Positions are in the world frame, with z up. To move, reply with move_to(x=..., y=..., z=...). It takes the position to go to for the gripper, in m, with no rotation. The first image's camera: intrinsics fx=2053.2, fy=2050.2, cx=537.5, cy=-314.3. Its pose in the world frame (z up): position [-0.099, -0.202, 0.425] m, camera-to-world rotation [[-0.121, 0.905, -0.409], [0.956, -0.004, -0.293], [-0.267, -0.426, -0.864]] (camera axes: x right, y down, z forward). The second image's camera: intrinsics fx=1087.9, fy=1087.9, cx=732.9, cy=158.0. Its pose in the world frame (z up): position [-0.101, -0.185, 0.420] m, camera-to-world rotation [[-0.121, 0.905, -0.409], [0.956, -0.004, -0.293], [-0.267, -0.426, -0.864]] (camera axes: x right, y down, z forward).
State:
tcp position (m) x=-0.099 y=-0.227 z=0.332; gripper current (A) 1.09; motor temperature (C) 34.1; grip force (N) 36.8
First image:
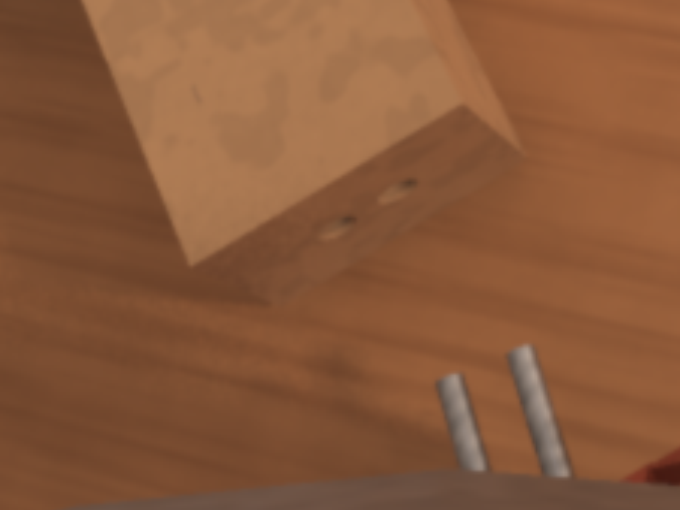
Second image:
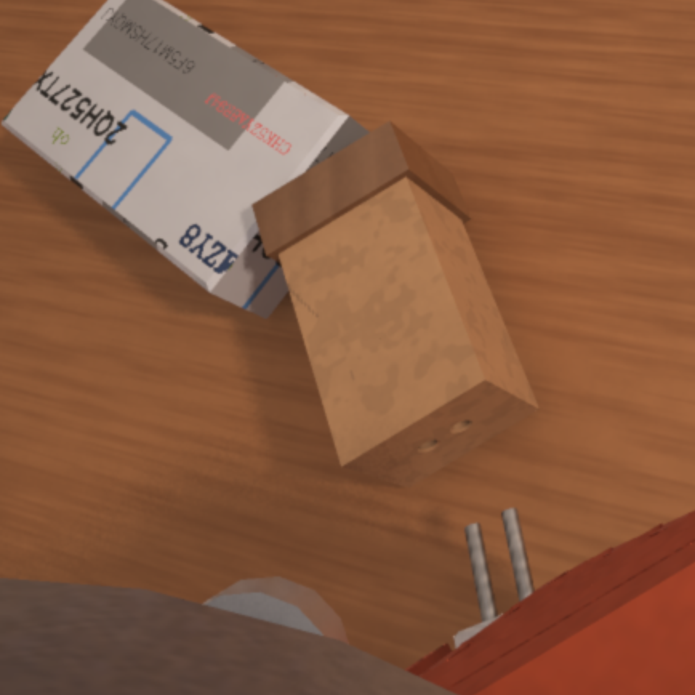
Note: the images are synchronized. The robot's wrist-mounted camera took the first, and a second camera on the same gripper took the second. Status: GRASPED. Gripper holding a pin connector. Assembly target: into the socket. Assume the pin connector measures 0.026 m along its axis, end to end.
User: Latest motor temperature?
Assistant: 34.1 C

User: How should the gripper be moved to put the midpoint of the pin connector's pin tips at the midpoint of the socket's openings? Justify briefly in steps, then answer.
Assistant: Now at x=-0.099 y=-0.227 z=0.332
Move by x=-0.007 y=-0.008 z=-0.003
x: -0.099 - 0.007 = -0.106
y: -0.227 - 0.008 = -0.235
z: 0.332 - 0.003 = 0.329
Answer: move_to(x=-0.106, y=-0.235, z=0.329)
